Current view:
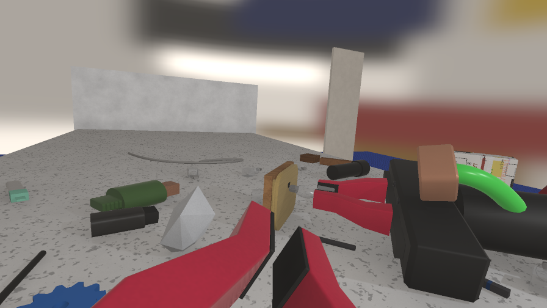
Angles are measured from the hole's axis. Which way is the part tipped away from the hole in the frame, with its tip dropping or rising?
rising

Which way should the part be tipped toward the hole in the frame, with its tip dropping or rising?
dropping

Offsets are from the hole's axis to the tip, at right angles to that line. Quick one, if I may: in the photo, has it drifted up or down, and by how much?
Down, 3 mm
